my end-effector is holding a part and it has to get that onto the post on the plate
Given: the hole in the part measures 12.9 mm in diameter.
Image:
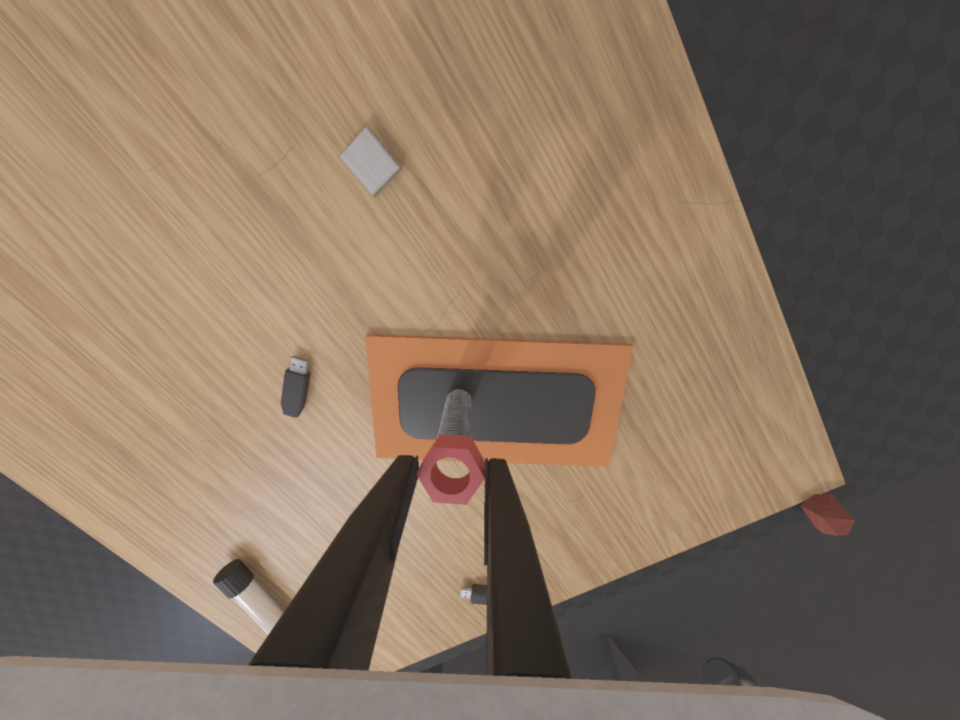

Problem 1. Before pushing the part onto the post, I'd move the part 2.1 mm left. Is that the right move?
No. Tilt the part's tail end 4 degrees right and 10 degrees away from the camera, pivoting on its leading end. Then make that move, and guide it straight on.
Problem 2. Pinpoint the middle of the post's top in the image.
(451, 447)
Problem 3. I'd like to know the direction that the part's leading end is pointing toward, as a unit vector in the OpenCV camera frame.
[0.07, -0.18, 0.98]
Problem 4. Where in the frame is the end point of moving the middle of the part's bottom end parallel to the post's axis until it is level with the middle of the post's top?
(456, 447)
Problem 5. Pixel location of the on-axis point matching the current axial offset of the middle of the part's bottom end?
(448, 461)
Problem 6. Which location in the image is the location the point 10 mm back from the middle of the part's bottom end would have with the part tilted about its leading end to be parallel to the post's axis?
(451, 481)
